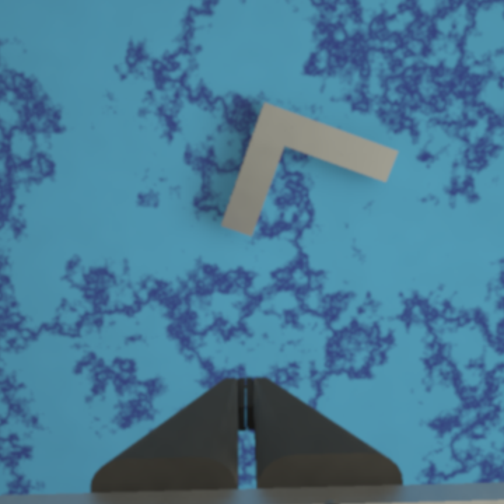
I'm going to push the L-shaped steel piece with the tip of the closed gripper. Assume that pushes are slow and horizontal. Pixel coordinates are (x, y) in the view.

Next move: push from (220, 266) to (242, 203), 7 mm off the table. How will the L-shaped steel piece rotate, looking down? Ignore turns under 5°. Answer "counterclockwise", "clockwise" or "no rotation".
clockwise
